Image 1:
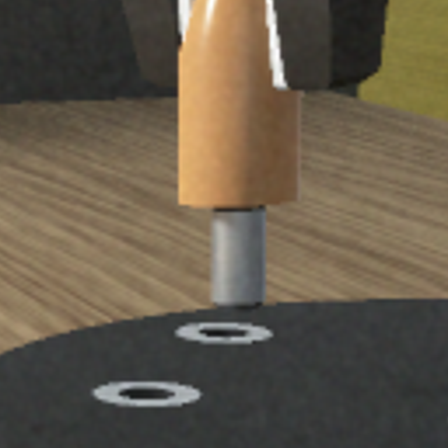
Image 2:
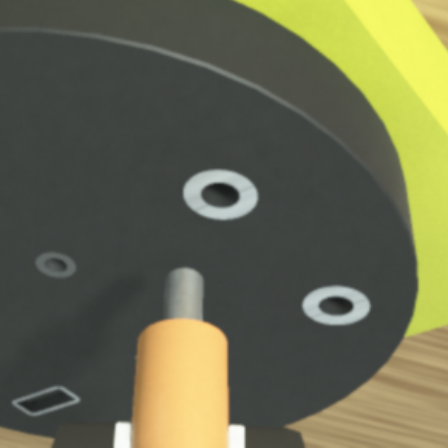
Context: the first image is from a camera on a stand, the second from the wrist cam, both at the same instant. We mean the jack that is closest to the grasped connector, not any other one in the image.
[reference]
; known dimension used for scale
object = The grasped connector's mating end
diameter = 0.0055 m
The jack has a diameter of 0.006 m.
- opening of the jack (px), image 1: [146, 394]
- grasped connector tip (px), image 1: [238, 308]
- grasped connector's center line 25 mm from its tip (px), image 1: [240, 59]
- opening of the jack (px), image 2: [220, 195]
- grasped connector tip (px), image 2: [184, 275]
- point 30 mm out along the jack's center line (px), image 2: [205, 386]
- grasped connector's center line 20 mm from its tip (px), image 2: [180, 408]
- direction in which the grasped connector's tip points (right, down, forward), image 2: [0.01, -0.63, 0.77]
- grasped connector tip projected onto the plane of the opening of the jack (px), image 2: [189, 226]
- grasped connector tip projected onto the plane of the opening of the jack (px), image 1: [234, 393]
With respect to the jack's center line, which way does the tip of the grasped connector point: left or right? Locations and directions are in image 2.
left
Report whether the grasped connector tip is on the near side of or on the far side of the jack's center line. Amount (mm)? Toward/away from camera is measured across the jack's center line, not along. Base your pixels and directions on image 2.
far side, 8.1 mm
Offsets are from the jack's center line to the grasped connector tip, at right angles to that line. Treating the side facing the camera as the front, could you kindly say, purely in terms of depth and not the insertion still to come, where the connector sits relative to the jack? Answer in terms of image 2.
Behind it
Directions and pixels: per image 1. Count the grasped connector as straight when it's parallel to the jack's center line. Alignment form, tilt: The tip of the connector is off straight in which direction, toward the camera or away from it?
The tip is off straight by 3° toward the camera.
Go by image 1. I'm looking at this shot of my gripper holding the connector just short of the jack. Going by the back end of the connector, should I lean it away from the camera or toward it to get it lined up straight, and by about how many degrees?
Toward the camera, 3°
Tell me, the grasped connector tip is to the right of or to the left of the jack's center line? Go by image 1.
right
